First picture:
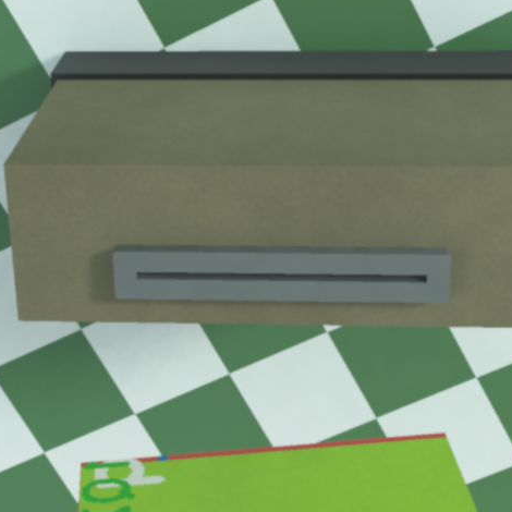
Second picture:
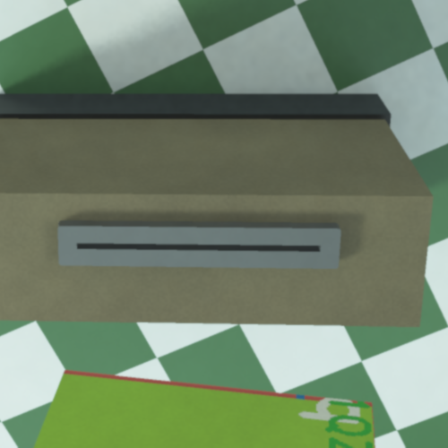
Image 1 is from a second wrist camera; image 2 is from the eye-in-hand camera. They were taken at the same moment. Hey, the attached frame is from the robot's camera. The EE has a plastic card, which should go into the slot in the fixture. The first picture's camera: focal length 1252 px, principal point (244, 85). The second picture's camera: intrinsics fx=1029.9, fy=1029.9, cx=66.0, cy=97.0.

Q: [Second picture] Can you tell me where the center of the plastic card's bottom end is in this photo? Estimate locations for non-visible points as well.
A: (213, 387)

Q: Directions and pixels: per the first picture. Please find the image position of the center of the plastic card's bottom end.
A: (264, 449)

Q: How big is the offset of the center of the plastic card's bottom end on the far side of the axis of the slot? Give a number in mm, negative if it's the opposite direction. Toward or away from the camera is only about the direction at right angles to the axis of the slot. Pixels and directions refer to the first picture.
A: 0.2

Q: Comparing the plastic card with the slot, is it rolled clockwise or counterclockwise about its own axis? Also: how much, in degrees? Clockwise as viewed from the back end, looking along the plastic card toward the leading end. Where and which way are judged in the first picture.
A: 0.5° counterclockwise

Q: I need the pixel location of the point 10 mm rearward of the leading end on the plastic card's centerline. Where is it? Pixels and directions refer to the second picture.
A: (207, 422)

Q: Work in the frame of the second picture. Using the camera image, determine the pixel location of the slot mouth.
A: (197, 247)

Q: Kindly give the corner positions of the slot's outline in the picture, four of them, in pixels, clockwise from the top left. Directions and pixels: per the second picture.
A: (80, 243), (316, 245), (316, 251), (80, 249)

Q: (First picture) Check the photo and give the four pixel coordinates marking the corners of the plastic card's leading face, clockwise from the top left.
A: (90, 460), (435, 432), (435, 437), (90, 466)

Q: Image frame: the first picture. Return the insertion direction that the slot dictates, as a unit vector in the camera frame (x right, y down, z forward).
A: [0.07, -0.33, 0.94]

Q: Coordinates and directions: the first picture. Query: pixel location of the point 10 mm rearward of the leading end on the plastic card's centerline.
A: (272, 491)

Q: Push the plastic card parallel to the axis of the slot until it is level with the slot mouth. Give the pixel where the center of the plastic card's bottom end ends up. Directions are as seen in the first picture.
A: (279, 277)

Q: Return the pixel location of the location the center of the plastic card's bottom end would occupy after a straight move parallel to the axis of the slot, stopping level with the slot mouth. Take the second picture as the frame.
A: (198, 246)

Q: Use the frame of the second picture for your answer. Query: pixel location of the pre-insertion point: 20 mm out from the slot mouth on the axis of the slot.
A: (202, 292)

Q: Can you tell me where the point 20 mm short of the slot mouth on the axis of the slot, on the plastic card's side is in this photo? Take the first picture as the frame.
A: (275, 332)

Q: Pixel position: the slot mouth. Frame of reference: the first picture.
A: (280, 277)

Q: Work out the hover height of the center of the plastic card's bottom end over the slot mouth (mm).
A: 53.1

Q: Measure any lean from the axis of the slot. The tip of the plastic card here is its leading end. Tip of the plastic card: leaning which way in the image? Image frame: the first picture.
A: Left

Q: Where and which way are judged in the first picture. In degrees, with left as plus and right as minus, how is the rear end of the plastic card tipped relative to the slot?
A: -9.1°
